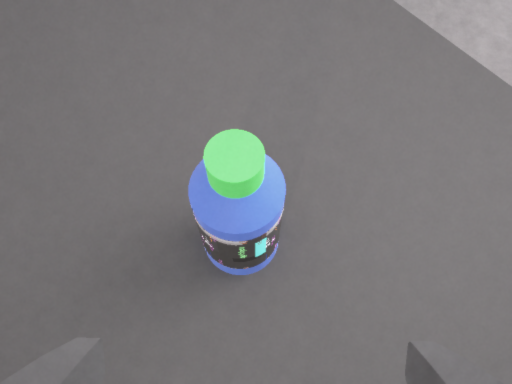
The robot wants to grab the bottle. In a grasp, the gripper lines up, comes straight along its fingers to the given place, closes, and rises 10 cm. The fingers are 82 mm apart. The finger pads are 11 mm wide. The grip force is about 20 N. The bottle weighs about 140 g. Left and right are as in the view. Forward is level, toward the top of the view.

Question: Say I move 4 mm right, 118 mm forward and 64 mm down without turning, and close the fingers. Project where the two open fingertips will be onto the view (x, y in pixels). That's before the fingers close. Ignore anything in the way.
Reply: [183, 127] and [340, 128]

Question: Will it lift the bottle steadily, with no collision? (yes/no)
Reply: yes
